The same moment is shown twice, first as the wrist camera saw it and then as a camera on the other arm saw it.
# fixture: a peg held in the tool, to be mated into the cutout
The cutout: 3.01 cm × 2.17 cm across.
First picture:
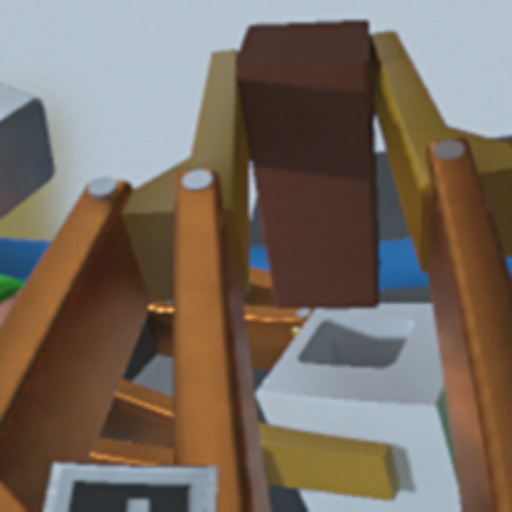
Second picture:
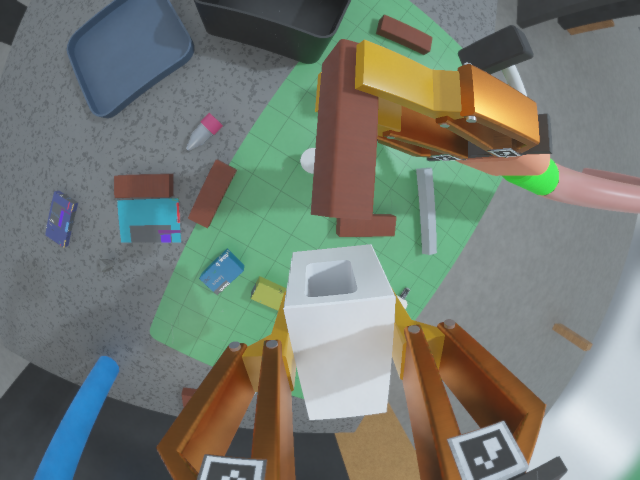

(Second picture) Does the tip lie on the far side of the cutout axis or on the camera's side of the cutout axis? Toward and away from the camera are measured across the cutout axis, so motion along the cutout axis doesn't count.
Far side
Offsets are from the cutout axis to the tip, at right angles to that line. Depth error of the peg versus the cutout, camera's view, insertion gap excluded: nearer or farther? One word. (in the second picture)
farther
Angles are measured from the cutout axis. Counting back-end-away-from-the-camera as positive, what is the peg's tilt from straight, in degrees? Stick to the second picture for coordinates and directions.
16 degrees
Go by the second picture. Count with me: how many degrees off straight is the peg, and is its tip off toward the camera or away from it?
16 degrees, toward the camera.
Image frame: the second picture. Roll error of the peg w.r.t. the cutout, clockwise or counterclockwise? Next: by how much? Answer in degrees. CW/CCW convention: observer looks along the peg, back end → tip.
17° counterclockwise
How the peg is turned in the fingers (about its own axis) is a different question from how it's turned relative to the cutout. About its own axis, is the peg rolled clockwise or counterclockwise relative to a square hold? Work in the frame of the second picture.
Clockwise
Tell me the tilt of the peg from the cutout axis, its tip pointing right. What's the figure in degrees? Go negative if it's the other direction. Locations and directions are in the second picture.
-9
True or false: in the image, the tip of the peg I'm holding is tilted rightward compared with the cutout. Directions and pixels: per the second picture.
False
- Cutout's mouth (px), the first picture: (355, 341)
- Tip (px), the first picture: (329, 283)
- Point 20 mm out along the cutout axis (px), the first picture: (338, 288)
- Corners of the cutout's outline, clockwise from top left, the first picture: (323, 317), (416, 319), (392, 368), (293, 362)
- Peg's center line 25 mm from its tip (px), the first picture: (322, 216)
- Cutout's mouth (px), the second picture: (329, 276)
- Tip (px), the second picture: (339, 217)
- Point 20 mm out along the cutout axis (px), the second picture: (325, 234)
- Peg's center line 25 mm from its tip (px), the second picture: (343, 157)
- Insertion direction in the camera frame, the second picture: [0.10, 0.92, 0.38]
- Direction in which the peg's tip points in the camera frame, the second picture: [-0.07, 0.99, 0.11]
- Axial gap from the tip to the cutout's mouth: 26.5 mm
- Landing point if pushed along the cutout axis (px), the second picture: (343, 273)
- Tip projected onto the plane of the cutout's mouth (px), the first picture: (353, 356)
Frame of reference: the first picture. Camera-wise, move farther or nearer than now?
Farther
